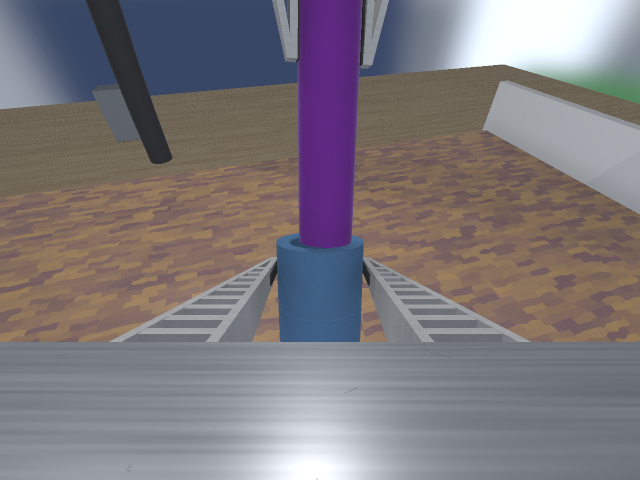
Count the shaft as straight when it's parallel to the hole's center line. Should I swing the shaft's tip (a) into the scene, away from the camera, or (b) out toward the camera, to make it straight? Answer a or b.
b
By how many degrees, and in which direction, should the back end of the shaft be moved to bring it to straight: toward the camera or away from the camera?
3°, away from the camera
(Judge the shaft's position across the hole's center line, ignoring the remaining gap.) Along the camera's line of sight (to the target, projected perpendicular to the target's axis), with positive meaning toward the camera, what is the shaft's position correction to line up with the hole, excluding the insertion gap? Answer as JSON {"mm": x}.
{"mm": -11.9}
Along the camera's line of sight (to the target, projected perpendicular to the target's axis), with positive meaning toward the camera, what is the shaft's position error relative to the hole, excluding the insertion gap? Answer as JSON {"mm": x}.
{"mm": 11.9}
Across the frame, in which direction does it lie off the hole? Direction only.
right
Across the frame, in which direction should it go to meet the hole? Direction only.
left
